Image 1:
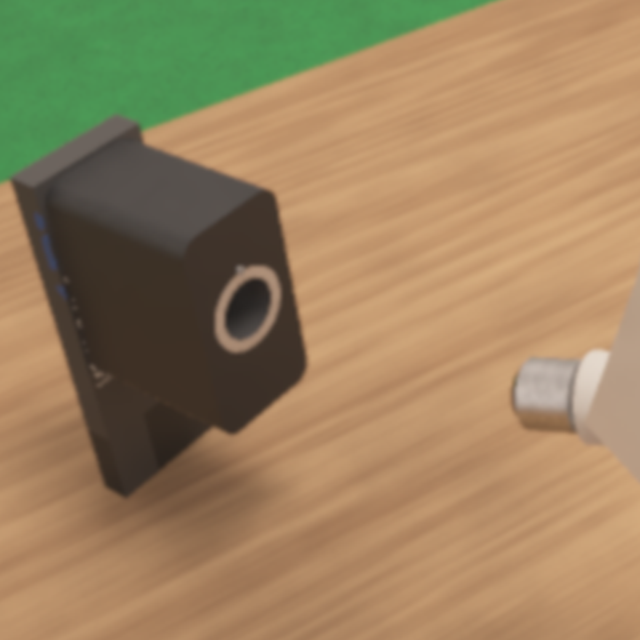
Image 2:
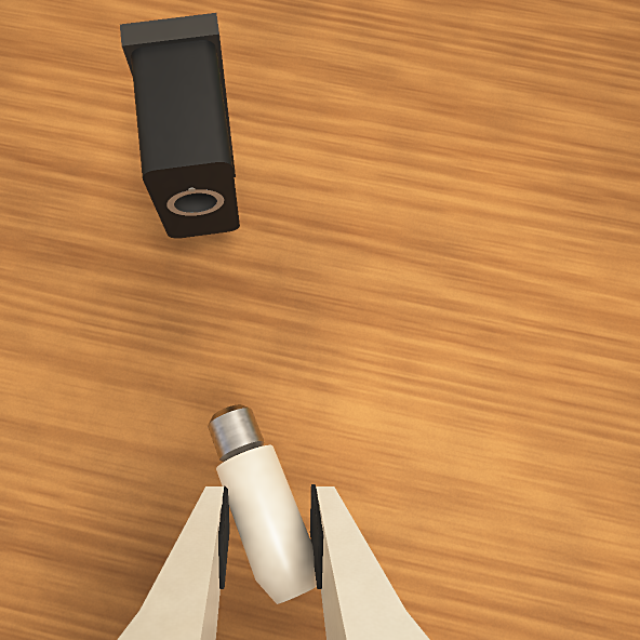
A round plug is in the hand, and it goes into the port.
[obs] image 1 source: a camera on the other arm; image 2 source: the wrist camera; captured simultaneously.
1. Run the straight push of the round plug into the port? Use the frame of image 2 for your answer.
No. Tilt the round plug's back end 13 deg to the left and 10 deg away from the viewer, pivoting on its leading end. Move the round plug 2.0 mm to the left and 5.9 mm away from the viewer. Then guide it straight in.
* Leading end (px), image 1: [521, 392]
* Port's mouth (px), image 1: [248, 308]
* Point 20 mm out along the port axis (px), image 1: [319, 339]
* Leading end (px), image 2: [227, 411]
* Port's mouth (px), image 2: [195, 203]
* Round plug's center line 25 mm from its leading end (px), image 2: [259, 496]
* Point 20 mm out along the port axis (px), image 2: [202, 260]
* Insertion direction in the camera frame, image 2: [-0.14, -0.96, 0.25]
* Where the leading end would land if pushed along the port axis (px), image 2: [200, 194]
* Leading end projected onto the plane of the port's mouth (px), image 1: [251, 280]
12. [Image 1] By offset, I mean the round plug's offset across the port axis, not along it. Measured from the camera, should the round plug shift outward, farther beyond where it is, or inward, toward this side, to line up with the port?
Outward
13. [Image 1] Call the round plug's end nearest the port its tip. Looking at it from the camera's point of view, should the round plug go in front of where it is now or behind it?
behind
